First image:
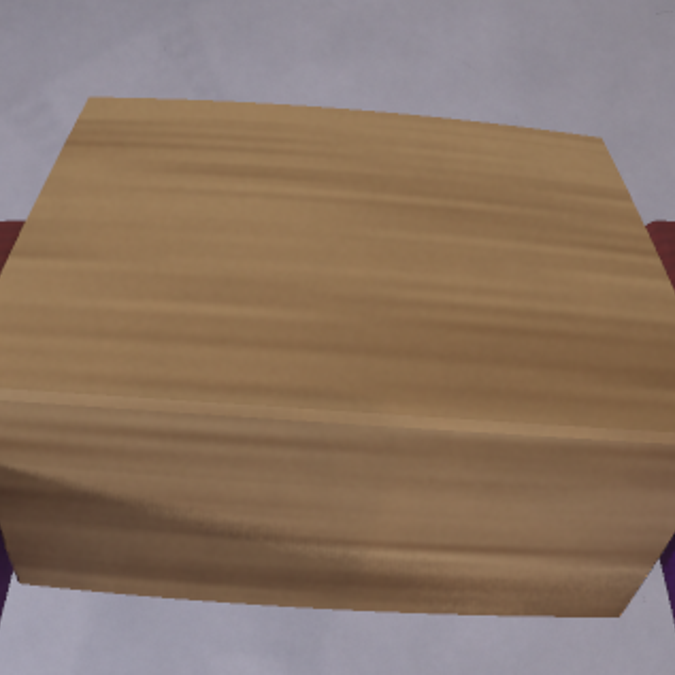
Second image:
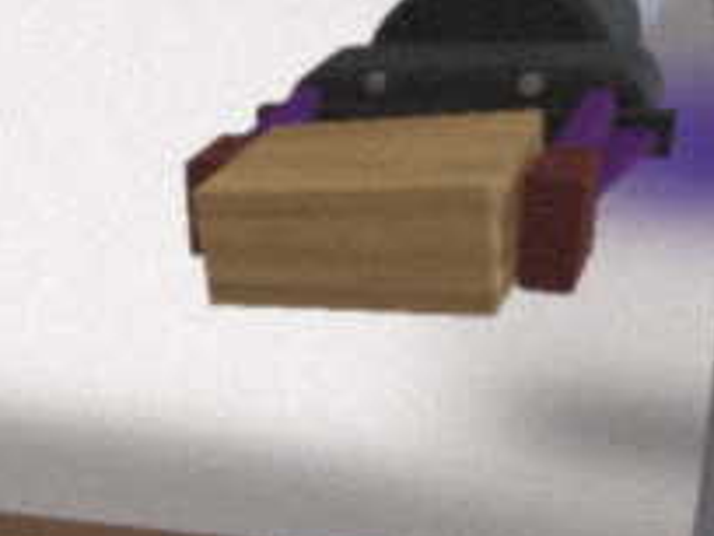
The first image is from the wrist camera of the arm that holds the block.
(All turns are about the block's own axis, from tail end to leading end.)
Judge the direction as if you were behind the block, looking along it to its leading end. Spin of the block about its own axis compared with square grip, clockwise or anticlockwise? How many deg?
5° clockwise
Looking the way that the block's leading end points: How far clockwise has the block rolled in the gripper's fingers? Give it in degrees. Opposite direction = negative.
+5
